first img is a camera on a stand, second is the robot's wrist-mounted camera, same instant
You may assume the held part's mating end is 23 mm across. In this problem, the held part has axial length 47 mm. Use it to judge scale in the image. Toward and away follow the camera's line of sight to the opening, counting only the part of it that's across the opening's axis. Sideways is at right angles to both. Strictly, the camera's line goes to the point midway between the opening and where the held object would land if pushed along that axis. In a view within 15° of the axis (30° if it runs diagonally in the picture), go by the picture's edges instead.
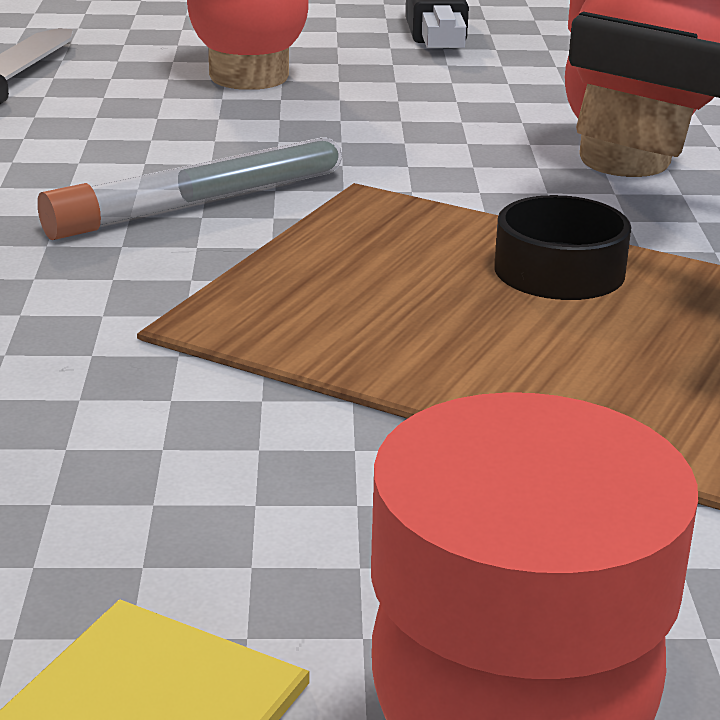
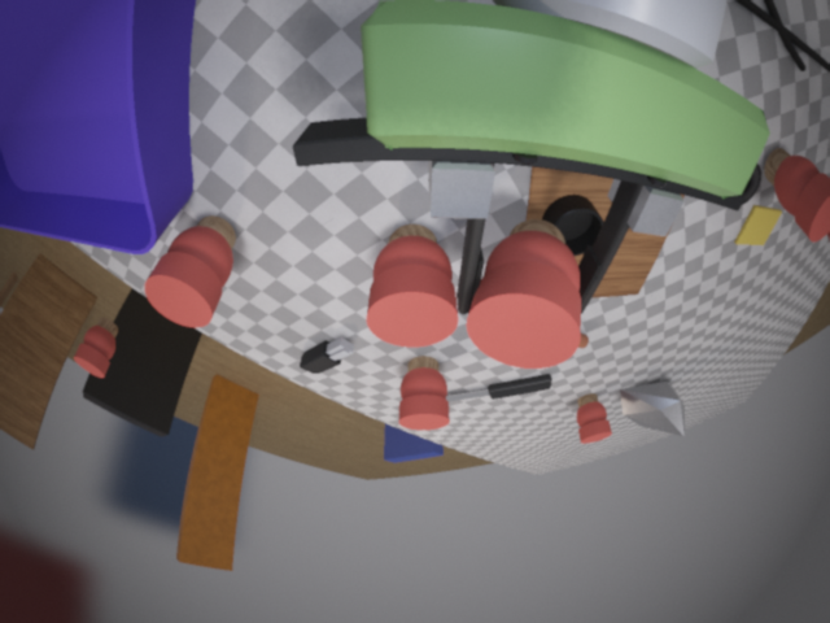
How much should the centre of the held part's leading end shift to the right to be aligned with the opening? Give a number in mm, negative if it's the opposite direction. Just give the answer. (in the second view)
+17.4
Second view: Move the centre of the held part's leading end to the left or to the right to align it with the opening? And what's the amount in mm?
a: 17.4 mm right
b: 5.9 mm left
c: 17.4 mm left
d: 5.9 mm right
a
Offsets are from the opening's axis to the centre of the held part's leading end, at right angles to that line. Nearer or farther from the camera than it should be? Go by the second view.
nearer
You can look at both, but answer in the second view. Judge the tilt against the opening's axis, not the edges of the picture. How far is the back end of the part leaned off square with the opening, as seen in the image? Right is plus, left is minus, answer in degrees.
-16°
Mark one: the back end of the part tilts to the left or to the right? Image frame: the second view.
left
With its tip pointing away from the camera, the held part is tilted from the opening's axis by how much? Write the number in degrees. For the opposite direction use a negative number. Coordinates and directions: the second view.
+13
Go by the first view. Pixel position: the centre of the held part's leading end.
(627, 144)
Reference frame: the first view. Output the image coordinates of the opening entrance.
(564, 220)
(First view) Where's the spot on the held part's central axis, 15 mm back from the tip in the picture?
(646, 75)
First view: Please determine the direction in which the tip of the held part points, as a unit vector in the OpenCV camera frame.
[-0.22, 0.95, 0.21]
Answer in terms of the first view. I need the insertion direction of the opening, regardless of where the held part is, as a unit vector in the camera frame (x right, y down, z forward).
[-0.02, 0.87, 0.49]
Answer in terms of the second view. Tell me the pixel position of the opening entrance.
(577, 234)
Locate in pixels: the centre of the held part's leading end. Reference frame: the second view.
(536, 242)
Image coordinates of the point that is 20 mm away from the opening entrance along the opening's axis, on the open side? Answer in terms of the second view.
(593, 266)
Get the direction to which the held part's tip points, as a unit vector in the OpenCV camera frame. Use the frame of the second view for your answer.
[0.34, -0.73, 0.59]
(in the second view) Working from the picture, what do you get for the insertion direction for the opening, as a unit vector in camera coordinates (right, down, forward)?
[0.00, -0.79, 0.62]
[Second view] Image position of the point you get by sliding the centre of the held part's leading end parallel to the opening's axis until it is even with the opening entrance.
(530, 227)
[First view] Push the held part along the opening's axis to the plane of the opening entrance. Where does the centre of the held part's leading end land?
(622, 188)
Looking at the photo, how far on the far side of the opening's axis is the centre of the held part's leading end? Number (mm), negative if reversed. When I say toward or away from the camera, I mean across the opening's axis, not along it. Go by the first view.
+20.3
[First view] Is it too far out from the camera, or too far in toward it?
Too far out from the camera, 20.3 mm.
